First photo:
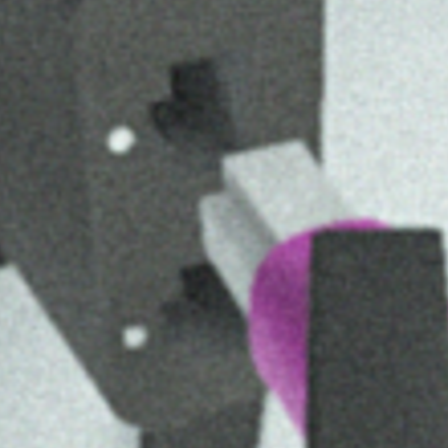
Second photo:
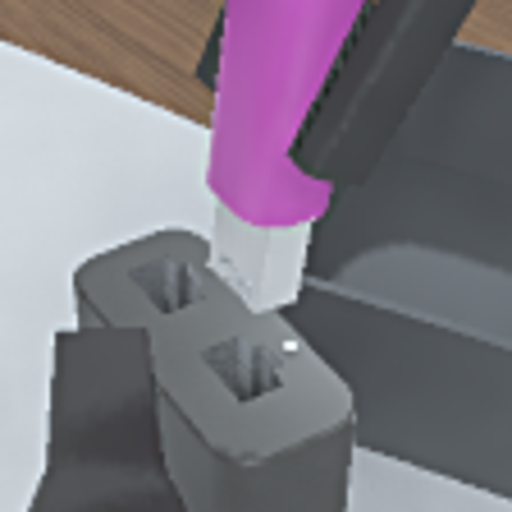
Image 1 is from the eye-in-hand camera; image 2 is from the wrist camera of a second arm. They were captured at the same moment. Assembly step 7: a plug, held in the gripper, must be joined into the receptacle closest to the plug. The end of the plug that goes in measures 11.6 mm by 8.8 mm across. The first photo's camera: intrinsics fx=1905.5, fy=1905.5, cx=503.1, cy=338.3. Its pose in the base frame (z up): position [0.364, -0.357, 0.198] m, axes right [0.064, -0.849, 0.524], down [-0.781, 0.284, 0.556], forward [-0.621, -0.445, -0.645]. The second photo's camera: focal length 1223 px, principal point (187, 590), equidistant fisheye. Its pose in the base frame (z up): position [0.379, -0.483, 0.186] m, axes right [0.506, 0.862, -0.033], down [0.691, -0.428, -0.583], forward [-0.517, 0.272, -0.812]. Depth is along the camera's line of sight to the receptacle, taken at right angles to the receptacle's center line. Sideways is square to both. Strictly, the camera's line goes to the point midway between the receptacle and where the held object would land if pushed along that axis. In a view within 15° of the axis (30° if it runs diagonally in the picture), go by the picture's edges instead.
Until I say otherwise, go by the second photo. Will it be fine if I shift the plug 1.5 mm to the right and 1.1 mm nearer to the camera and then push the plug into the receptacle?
No. That move goes the wrong way. Swing the plug's tail end 7° to the left, pivoting on its leading end. Shift the plug 1.5 mm to the left and 1.1 mm nearer to the camera. Then guide it straight in.
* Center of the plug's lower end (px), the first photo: (264, 207)
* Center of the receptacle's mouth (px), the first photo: (209, 115)
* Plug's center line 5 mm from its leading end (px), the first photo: (285, 237)
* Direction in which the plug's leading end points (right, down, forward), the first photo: [-0.43, -0.54, 0.72]
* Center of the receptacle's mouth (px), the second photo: (240, 368)
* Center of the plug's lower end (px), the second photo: (251, 283)
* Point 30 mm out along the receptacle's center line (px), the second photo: (240, 199)
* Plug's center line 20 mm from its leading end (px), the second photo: (271, 161)
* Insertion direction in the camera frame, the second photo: [0.03, 0.58, 0.81]
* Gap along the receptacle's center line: 15.0 mm
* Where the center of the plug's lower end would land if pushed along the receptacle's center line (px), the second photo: (251, 363)
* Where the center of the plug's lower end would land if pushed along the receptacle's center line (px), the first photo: (189, 121)
